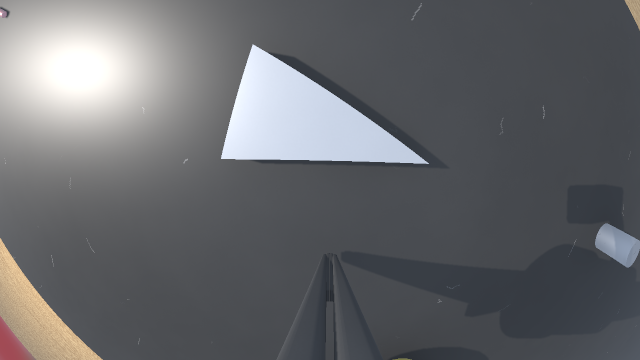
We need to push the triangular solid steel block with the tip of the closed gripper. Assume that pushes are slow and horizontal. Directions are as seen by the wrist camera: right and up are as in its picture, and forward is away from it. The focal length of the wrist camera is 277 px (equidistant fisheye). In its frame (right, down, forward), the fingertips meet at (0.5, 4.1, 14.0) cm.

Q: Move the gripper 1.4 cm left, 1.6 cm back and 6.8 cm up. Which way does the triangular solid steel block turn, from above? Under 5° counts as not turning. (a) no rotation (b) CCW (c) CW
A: a

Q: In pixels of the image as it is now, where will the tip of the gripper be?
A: (300, 121)

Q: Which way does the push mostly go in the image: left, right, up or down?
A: up

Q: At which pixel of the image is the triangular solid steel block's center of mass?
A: (301, 120)
